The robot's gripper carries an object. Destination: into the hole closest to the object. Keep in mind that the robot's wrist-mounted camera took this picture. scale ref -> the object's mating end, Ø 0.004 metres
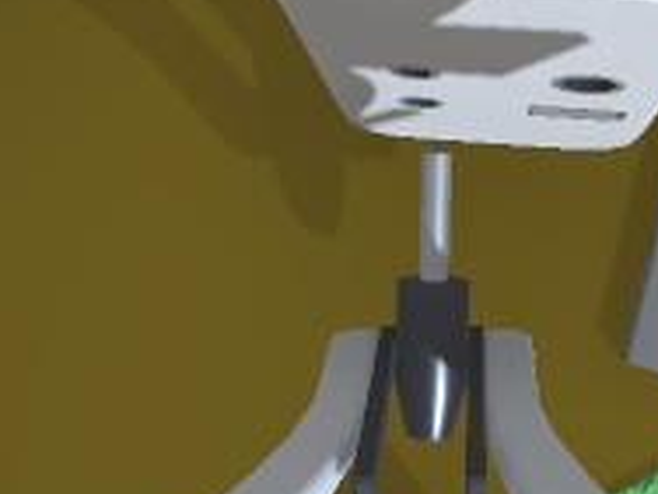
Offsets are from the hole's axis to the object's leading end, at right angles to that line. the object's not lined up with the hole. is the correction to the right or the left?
to the left

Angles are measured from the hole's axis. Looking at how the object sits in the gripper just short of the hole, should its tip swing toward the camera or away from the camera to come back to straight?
Its tip should swing 15° away from the camera.

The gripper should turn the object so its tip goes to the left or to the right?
So the tip goes to the right.
